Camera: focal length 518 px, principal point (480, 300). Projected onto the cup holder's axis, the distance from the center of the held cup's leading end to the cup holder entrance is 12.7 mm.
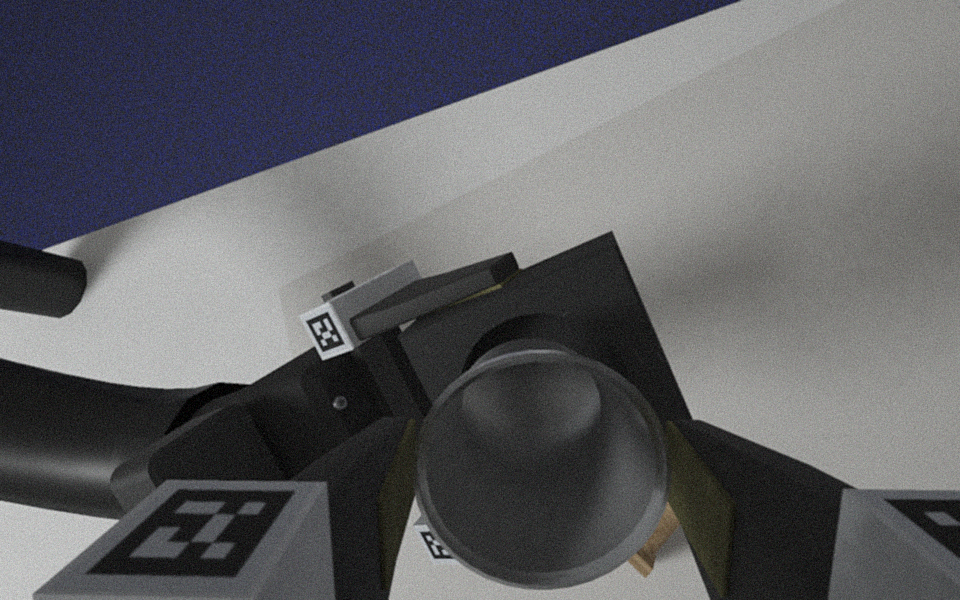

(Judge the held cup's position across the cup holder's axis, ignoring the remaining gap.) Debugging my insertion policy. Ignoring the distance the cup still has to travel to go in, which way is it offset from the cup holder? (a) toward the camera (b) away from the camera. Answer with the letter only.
a
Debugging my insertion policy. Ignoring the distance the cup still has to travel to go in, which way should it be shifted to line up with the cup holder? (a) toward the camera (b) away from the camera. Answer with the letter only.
b
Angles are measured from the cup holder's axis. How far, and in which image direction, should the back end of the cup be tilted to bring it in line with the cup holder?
9° to the left
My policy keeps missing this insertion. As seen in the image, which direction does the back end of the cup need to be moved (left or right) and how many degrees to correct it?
Left, 9 degrees
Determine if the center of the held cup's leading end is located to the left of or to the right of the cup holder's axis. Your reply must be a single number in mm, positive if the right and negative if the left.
-2.7
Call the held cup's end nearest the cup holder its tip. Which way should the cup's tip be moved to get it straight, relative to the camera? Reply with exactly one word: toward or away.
toward
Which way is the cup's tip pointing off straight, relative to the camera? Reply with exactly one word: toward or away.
away
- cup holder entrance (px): (543, 395)
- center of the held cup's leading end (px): (530, 408)
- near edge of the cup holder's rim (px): (561, 315)
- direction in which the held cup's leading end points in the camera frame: [0.04, -0.19, 0.98]
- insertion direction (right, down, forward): [0.20, -0.25, 0.95]
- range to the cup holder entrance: 15.3 cm
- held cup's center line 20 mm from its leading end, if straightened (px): (520, 448)
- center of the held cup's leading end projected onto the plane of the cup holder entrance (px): (535, 388)
